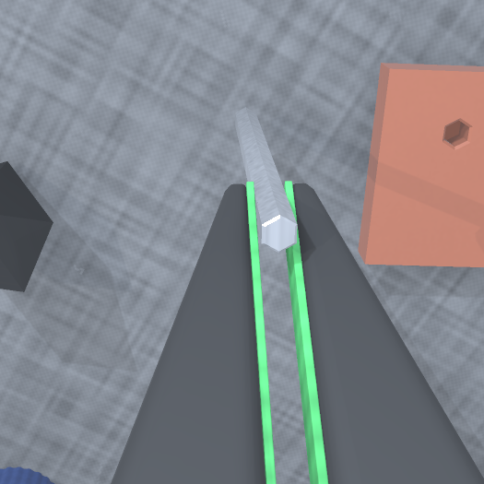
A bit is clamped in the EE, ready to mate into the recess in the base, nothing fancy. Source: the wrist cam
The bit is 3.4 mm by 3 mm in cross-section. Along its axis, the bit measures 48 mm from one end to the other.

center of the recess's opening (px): [457, 134]
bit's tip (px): [245, 118]
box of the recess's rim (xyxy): [445, 121, 470, 146]
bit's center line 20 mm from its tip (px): [255, 152]
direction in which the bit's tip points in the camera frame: [0.00, -0.33, 0.95]
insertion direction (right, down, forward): [-0.02, -0.35, 0.93]
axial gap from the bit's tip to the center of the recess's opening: 0.2 mm
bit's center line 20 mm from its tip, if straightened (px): [257, 157]
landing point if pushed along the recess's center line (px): [245, 118]
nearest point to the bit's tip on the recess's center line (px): [458, 134]
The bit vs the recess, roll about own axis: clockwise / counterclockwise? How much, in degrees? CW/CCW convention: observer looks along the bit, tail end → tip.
3° counterclockwise
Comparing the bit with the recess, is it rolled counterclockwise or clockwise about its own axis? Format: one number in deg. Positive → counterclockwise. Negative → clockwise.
3
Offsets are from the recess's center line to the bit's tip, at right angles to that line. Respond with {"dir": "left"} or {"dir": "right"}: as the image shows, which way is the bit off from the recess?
{"dir": "left"}
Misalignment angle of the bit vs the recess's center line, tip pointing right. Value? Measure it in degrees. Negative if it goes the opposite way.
1
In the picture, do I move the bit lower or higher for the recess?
Move it lower in the picture.
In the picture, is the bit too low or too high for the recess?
It's too high in the picture.
